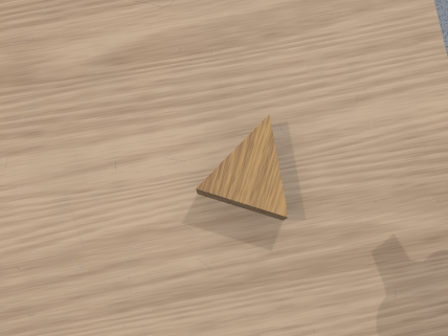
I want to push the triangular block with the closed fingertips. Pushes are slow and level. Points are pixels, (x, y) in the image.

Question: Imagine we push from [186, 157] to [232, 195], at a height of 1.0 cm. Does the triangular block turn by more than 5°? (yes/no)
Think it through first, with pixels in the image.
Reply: In the image, it goes mostly right.
The center of mass is at [249, 176].
The push's line passes below the center of mass.
Pushing right, below the center of mass, turns it counterclockwise.
Answer: yes
